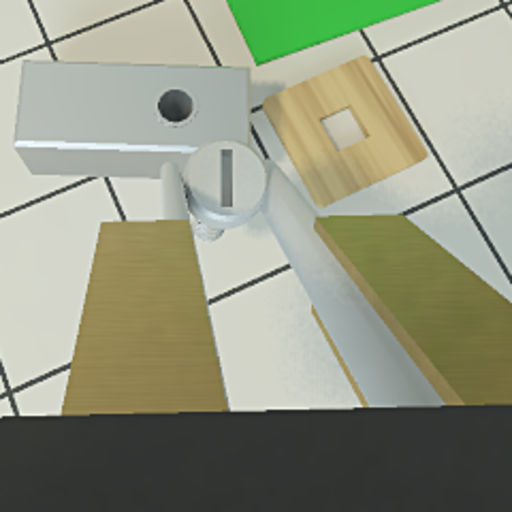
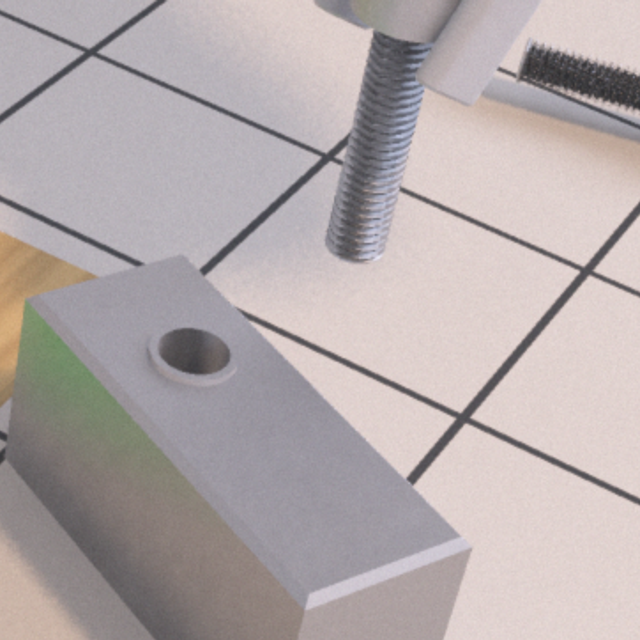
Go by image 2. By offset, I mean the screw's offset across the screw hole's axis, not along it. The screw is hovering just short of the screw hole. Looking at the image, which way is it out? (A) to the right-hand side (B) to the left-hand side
A
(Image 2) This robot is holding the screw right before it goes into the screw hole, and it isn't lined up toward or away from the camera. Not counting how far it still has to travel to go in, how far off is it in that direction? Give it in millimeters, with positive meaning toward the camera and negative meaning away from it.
-33.9 mm
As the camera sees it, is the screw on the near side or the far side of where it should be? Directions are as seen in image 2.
the far side
